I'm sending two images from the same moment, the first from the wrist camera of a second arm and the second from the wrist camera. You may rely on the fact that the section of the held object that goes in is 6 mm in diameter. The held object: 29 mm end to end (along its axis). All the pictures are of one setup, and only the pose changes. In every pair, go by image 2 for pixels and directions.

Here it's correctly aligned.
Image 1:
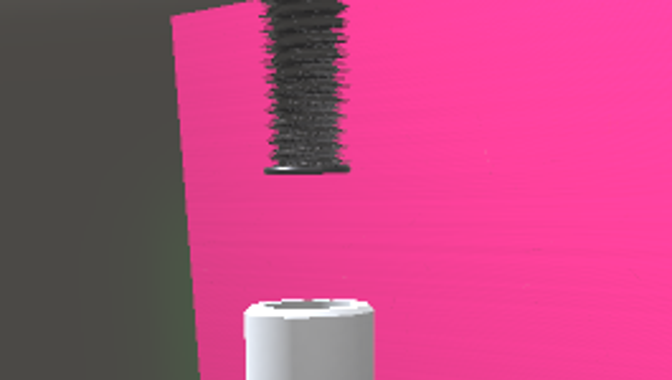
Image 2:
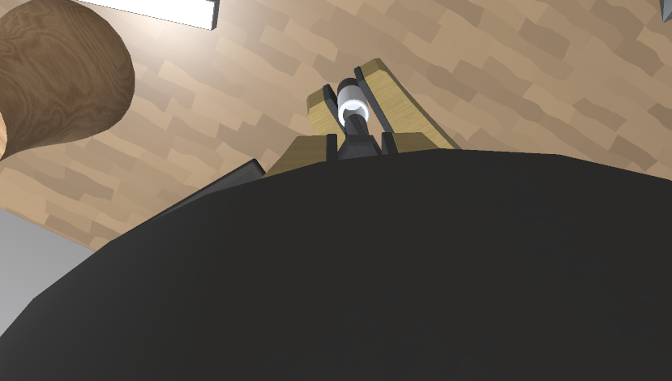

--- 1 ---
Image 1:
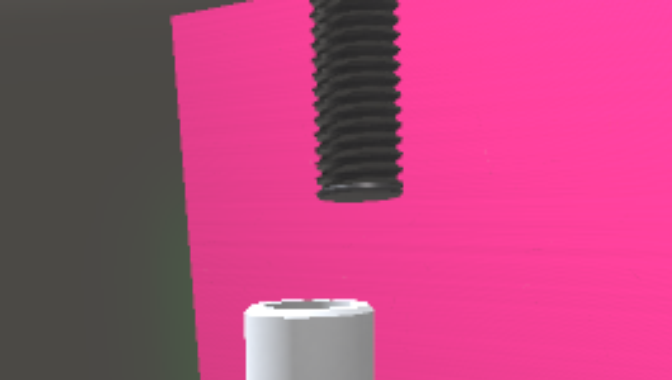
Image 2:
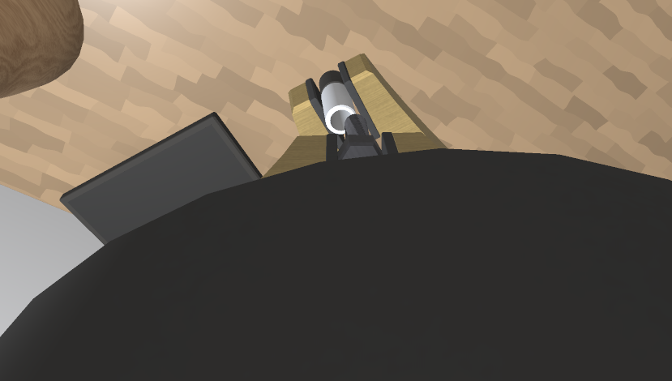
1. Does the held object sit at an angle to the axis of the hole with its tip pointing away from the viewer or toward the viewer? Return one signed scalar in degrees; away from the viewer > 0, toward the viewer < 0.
9

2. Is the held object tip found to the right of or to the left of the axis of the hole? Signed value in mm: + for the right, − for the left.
3.3

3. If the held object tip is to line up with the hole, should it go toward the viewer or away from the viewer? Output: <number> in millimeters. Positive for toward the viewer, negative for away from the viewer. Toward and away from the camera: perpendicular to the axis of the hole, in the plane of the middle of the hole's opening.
-1.1
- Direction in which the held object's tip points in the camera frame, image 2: [-0.02, -0.40, 0.91]
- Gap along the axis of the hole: 7.0 mm
